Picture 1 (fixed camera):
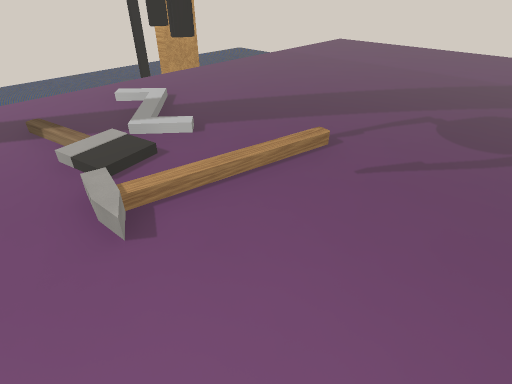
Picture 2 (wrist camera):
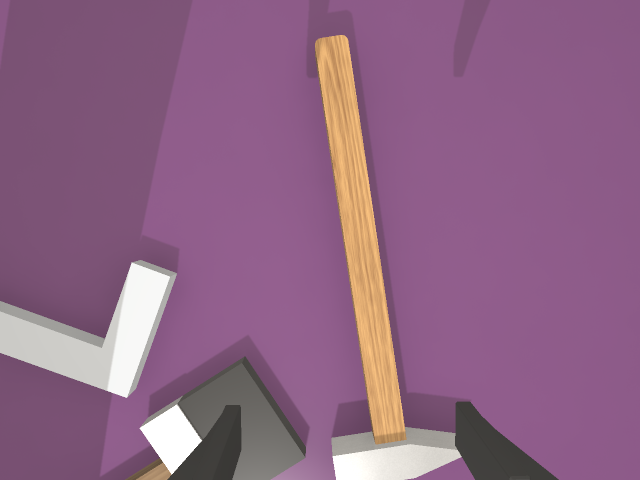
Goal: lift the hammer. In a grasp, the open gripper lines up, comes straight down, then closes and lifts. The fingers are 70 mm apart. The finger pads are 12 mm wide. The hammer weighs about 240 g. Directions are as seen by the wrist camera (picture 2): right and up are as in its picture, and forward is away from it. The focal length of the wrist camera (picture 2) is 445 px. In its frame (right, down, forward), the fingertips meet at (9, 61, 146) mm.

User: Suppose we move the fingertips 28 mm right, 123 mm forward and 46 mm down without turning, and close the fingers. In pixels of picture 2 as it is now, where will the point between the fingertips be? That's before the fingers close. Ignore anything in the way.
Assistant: (382, 417)

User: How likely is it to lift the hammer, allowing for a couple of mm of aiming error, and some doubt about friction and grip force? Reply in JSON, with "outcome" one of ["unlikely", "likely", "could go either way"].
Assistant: {"outcome": "likely"}
